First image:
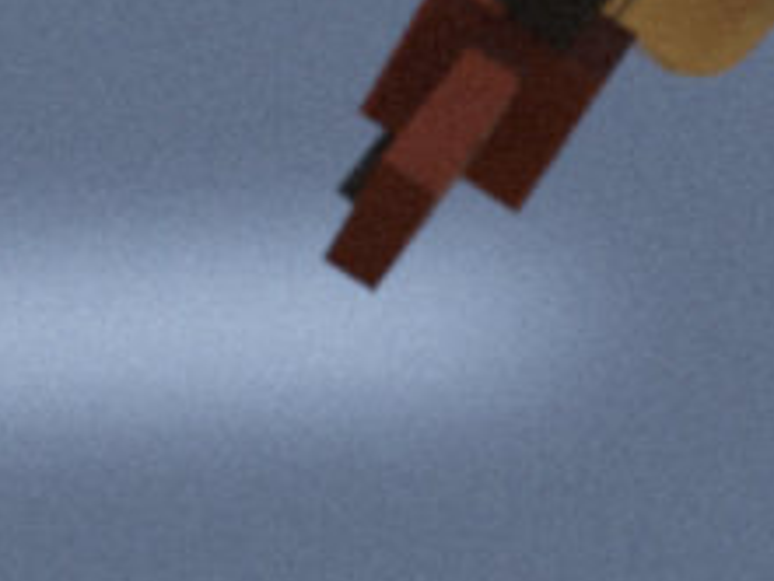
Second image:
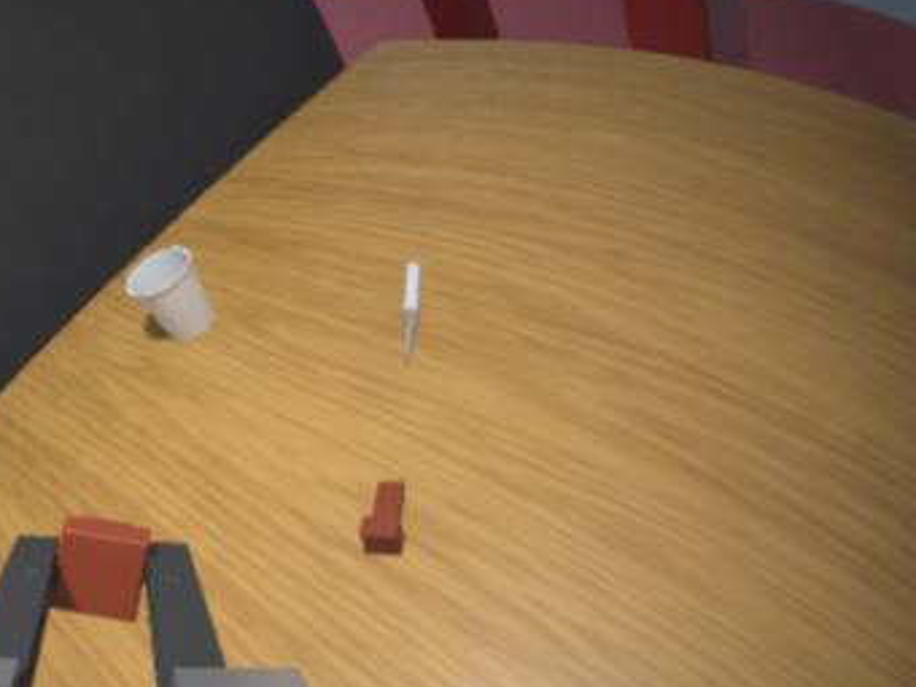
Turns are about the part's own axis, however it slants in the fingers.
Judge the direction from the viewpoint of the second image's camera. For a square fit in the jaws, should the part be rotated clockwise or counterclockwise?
counterclockwise

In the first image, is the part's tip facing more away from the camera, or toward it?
toward

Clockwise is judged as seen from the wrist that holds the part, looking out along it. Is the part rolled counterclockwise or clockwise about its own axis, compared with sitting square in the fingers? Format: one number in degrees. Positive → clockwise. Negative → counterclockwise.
+6
